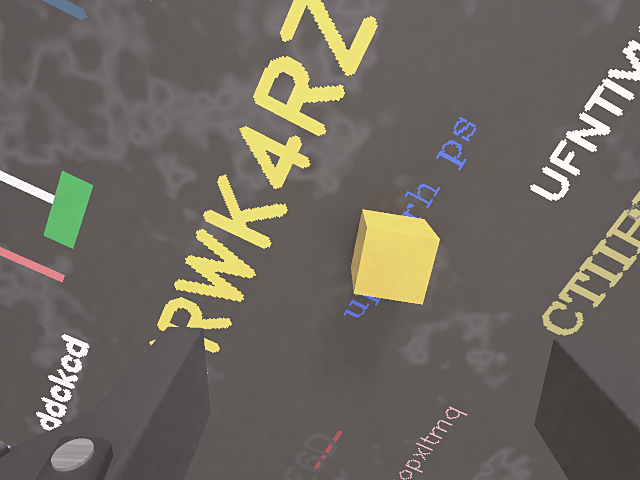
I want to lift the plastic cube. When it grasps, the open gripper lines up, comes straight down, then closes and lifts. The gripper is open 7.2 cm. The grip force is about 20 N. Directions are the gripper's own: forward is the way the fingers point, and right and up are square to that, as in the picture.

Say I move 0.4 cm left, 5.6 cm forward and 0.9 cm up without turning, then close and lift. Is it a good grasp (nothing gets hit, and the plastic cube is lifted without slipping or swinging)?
Yes

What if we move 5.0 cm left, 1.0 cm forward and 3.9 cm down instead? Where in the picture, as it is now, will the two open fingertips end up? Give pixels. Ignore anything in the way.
(47, 463) and (309, 474)

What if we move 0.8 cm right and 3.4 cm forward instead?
(267, 300) and (512, 307)

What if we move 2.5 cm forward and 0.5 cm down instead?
(235, 332) and (494, 340)
